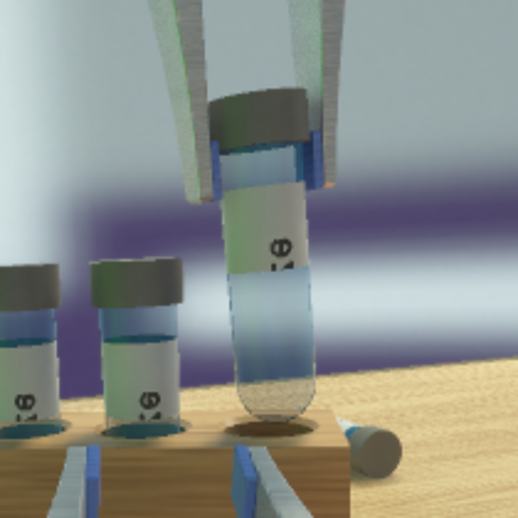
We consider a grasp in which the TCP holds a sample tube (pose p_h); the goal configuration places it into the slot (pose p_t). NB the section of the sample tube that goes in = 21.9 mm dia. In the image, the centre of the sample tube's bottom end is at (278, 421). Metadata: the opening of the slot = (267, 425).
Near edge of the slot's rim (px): (267, 436)
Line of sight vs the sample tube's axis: 75 degrees
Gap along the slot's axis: 1.5 mm
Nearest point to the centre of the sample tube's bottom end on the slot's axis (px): (267, 420)
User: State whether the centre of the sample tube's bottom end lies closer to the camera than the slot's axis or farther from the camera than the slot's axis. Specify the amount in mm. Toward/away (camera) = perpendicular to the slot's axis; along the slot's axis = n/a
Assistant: Unclear from this view: probably between 10.0 mm closer and 3.0 mm farther. A closer look or another angle would help.
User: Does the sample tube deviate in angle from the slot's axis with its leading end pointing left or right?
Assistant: Right
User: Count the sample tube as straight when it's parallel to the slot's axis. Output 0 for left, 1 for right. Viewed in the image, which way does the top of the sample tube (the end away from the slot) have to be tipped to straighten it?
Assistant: 1
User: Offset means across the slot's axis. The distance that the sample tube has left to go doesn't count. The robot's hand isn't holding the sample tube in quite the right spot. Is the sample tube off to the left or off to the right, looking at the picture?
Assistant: It's off to the right.
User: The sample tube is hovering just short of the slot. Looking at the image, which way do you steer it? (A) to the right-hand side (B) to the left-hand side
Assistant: B
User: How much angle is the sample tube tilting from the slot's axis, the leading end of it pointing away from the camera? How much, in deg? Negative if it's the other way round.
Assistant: +2
